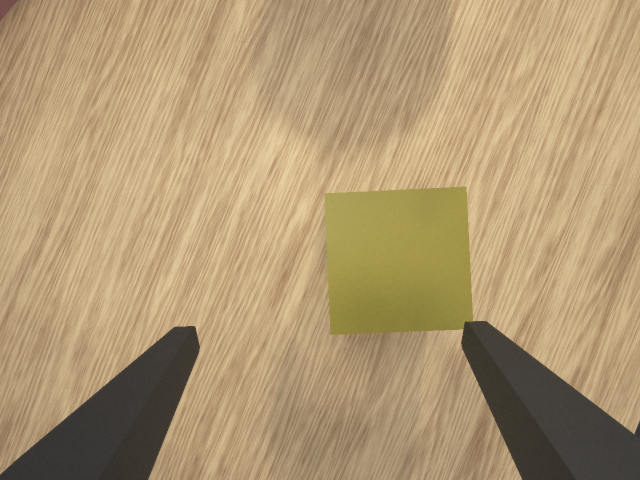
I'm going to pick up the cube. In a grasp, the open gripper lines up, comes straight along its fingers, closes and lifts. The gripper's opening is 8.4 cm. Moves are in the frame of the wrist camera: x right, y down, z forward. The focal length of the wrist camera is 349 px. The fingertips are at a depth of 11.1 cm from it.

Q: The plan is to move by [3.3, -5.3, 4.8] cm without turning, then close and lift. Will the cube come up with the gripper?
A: Yes

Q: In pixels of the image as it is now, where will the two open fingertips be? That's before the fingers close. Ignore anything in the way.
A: [307, 192] and [493, 187]

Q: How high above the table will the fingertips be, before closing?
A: 6.3 cm
